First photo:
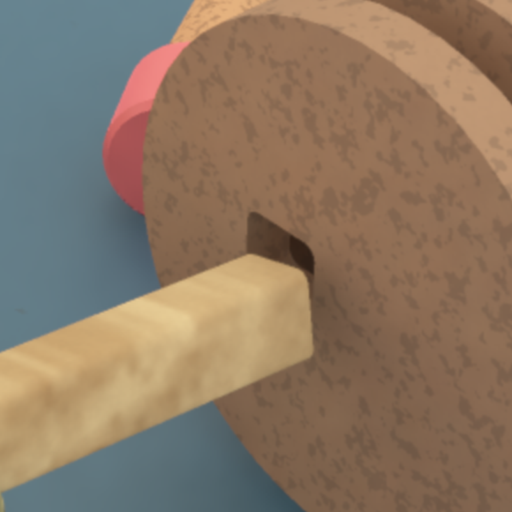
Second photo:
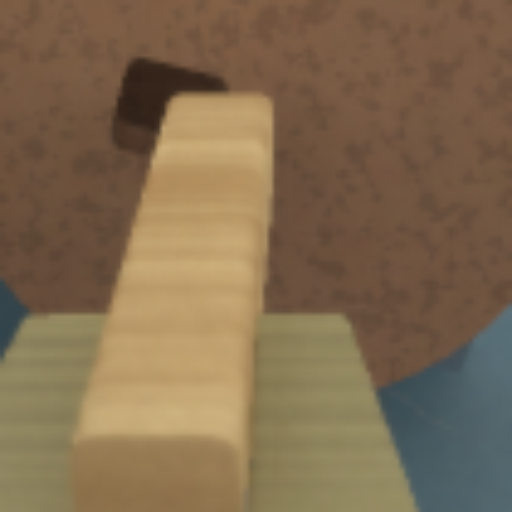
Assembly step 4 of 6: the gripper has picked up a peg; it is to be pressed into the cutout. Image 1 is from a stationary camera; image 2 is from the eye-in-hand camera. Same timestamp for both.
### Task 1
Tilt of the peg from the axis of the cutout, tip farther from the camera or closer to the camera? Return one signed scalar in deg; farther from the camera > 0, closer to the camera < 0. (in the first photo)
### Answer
3
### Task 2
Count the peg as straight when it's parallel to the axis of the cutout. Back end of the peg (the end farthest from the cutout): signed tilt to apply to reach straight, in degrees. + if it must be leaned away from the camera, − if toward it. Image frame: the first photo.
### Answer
3°
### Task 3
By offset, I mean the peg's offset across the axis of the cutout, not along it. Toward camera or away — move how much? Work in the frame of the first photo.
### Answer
4 mm away from the camera.
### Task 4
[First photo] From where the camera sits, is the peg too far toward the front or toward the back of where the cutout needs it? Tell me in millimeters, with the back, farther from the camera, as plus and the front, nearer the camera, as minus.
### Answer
-4 mm
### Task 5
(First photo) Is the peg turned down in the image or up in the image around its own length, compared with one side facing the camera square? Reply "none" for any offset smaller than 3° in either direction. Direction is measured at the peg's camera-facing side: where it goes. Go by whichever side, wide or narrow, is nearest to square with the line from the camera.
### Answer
Down
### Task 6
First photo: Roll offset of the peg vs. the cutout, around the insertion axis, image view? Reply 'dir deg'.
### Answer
ccw 16
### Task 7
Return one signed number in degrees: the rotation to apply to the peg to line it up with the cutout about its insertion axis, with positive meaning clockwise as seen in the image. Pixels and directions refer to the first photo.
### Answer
16
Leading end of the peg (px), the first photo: [278, 306]
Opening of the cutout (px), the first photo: [279, 266]
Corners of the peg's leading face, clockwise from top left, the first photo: [242, 251], [307, 271], [314, 361], [250, 339]
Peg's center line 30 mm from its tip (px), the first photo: [65, 395]
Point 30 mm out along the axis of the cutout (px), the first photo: [78, 378]
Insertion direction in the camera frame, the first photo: [0.72, -0.47, 0.51]
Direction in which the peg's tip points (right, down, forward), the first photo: [0.74, -0.37, 0.56]
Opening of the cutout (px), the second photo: [168, 113]
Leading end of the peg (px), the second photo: [220, 143]
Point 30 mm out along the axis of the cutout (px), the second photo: [144, 244]
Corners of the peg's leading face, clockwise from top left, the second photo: [167, 93], [272, 93], [273, 191], [170, 191]
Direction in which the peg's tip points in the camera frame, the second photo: [0.01, -0.45, 0.89]
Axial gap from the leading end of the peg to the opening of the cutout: 6 mm
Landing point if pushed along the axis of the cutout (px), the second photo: [223, 120]
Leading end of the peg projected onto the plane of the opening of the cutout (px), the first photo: [315, 284]
